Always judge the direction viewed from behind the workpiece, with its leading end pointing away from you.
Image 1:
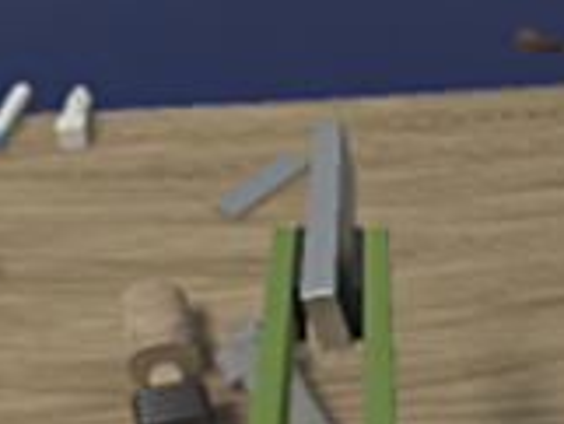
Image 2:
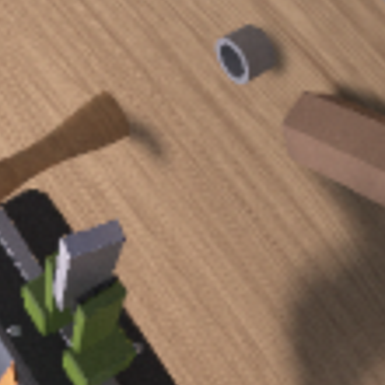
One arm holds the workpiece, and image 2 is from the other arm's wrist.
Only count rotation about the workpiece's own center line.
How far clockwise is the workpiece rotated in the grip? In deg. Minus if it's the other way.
-12
